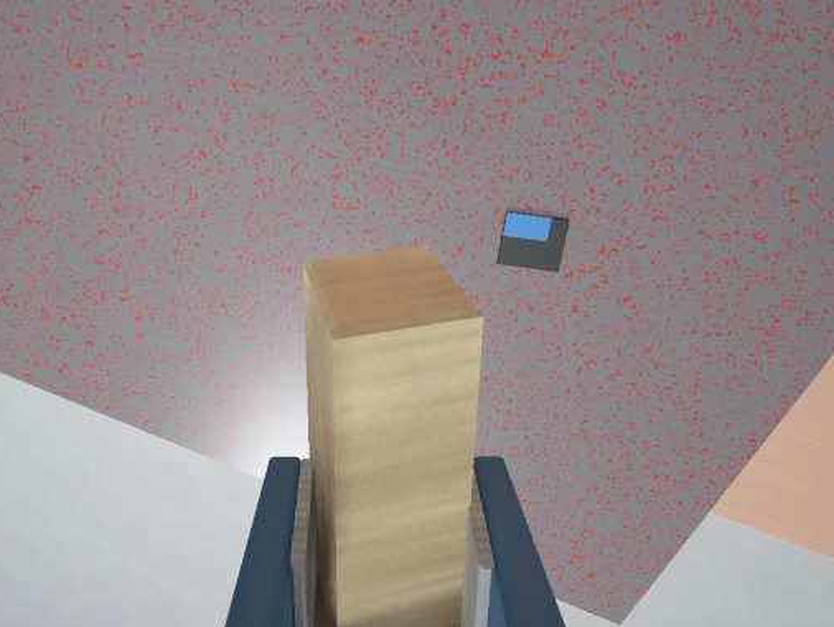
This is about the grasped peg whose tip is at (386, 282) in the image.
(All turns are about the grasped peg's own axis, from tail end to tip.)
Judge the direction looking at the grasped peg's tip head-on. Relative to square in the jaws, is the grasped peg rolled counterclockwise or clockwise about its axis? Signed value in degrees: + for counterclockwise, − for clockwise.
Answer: 15
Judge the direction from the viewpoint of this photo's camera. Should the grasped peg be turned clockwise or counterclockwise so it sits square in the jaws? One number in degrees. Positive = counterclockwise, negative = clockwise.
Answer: -15
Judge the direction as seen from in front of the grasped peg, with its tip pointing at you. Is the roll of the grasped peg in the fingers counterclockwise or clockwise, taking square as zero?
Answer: counterclockwise
